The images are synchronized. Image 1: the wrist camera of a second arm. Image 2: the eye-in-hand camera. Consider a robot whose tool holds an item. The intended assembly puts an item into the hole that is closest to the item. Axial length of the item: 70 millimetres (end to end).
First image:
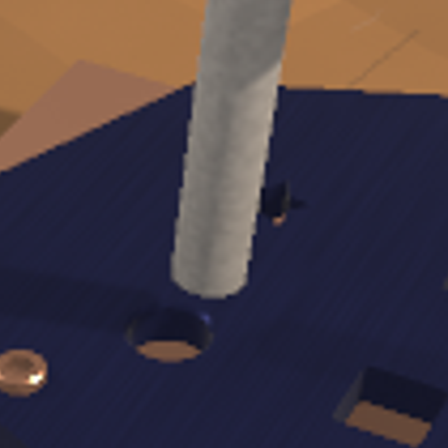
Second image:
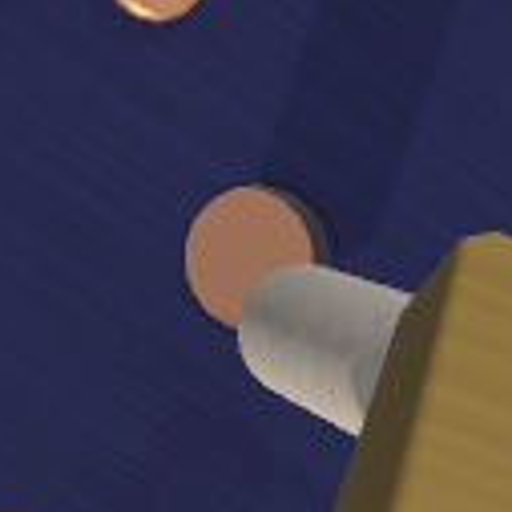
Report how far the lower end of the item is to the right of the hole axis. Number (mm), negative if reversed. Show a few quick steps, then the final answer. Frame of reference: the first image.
Tip at [208, 273], hole at [169, 330]
Gap along the axis ≈ 6.5 mm
Pushed straight in, it lands at [205, 322]
Its miss has a component of 35.7 px to the right
Scale that way ≈ 9.37 px/mm
Offset = 35.7 / 9.37 = 3.8 mm
So: 3.8
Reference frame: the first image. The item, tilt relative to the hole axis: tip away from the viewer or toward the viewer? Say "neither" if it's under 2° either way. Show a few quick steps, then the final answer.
Tip at [208, 273]
20 mm back along its center line: [233, 106]
If it were straight, that would be at [219, 106]
The difference has a component of 1.1 px away from the viewer
At about 5.77 px/mm, that's 1.1 / 5.77 = 0.2 mm
Its rear end leans asin(0.2 / 20) = 1° that way, so its tip points toward the viewer
So: neither
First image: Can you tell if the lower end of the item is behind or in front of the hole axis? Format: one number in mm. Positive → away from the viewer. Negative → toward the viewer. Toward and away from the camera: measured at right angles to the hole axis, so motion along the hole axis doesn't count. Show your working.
The first image: tip at [208, 273], hole at [169, 330]
The second image: tip at [305, 331], hole at [261, 259]
Let g be the gap along the axis, d the offset away from the first image's camera, and s the offset to the right in the first image
s ≈ 3.8 mm
In the first image it looks 6.0 mm out along the axis: 0.78 g + 0.63 d - 0.01 s = 6.0
In the second image it looks 2.6 mm out along the axis: 0.23 g + 0.96 d - 0.14 s = 2.6
Solving: g = 6.3 mm, d = 1.7 mm
So: 1.7
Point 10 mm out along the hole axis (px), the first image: [172, 254]
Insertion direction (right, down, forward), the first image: [-0.01, 0.67, 0.74]
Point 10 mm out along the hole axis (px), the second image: [303, 261]
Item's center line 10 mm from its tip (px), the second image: [351, 351]
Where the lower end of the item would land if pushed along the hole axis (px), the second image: [278, 327]
